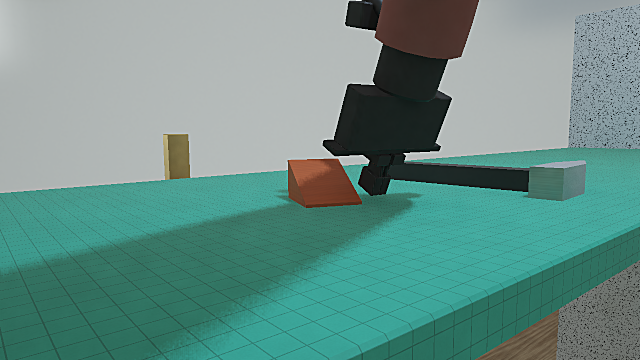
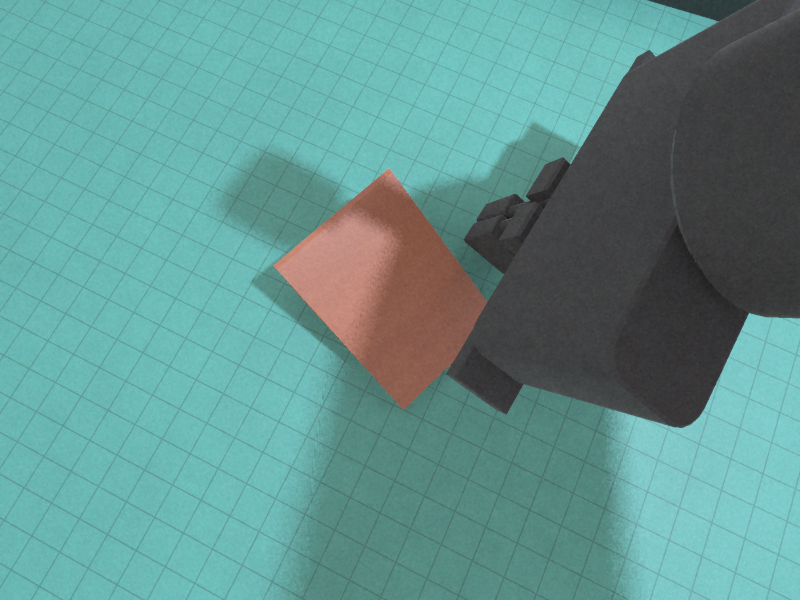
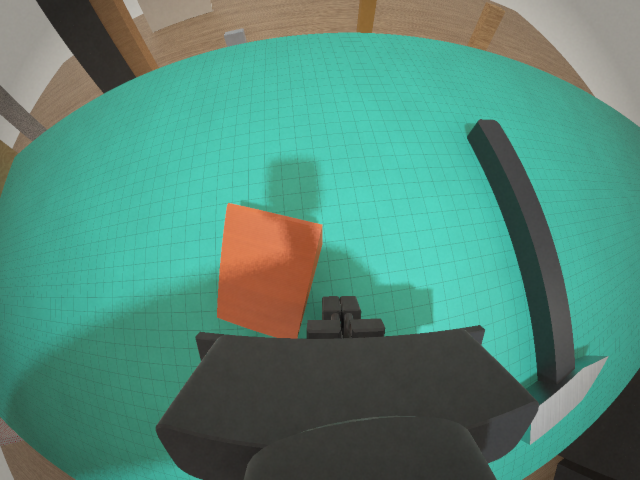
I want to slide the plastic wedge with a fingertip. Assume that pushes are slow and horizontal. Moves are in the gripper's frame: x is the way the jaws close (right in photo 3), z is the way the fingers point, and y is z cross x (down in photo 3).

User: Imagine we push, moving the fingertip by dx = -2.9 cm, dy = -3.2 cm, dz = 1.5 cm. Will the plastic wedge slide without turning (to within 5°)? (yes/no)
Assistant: no

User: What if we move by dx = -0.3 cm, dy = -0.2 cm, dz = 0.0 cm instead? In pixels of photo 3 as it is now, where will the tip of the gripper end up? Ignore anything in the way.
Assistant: (334, 312)

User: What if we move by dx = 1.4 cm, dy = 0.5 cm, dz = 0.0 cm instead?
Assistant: (362, 321)
